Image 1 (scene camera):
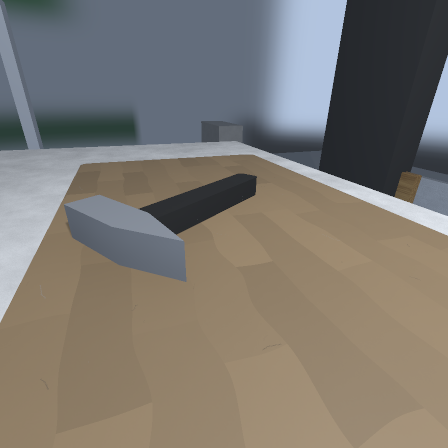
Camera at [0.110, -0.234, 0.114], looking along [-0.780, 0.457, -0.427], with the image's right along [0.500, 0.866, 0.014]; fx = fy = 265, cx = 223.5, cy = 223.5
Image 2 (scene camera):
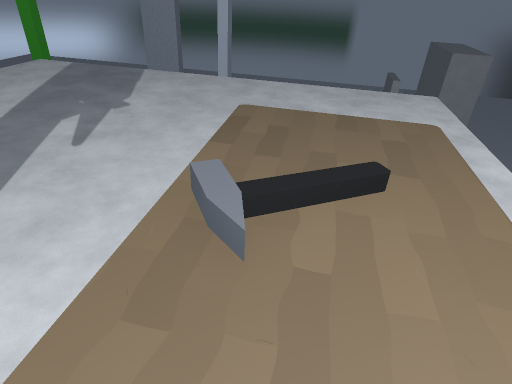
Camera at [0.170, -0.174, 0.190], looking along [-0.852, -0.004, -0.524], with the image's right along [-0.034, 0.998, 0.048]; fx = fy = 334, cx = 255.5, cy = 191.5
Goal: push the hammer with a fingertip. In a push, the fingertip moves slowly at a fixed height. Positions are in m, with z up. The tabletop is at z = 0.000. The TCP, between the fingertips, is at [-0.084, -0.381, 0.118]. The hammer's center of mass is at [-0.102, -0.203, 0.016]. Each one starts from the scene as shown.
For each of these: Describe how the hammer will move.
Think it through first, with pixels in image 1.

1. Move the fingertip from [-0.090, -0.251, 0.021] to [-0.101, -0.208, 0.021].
Center of mass: [128, 227]
Path: [61, 240] to [120, 222]
Looking along the push, its line passes 0.001 m left of the center of mass.
That leaves almost no lever to turn it.
Answer: It slides along with almost no turn.

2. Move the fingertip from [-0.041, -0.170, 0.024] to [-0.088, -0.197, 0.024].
Center of mass: [128, 227]
Path: [194, 241] to [138, 223]
Looking along the push, its line passes 0.001 m left of the center of mass.
The fingertip meets that side 67° from head-on, so it slides along it, and the force ends up left of the center of mass.
That turns it clockwise.
Answer: It slides, and turns clockwise by about 10° (seen from above).

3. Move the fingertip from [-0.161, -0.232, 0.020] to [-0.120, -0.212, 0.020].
Center of mass: [128, 227]
Path: [82, 206] to [112, 217]
Looking along the push, its line passes 0.001 m left of the center of mass.
That leaves almost no lever to turn it.
Answer: It slides along with almost no turn.

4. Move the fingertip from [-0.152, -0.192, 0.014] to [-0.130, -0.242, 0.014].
Center of mass: [128, 227]
Path: [128, 207] to [74, 225]
Looking along the push, its line passes 0.042 m right of the center of mass.
Pushing on the right turns it counterclockwise.
Answer: It slides, and turns counterclockwise by about 30° (seen from above).

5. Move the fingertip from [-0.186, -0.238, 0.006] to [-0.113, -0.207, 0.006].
Center of mass: [128, 227]
Path: [77, 210] to [122, 233]
Looking along the push, its line passes 0.001 m left of the center of mass.
That leaves almost no lever to turn it.
Answer: It slides along with almost no turn.
